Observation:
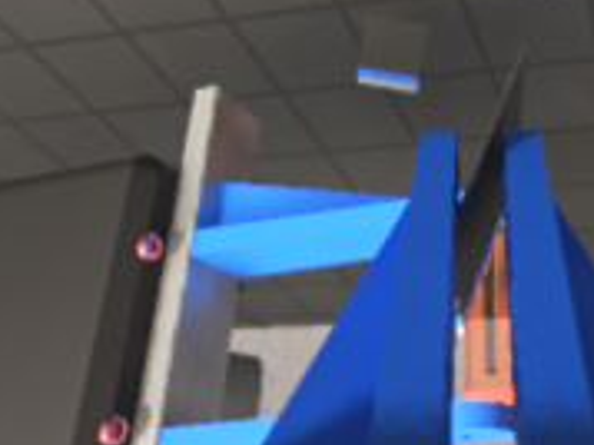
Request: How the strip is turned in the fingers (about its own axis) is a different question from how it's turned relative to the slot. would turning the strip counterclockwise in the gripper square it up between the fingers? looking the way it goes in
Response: yes
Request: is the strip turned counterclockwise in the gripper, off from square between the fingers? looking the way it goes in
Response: no
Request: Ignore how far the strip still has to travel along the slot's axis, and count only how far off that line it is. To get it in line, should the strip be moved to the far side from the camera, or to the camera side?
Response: To the camera side, 3 mm.
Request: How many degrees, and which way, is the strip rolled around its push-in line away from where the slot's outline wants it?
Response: 20° clockwise.
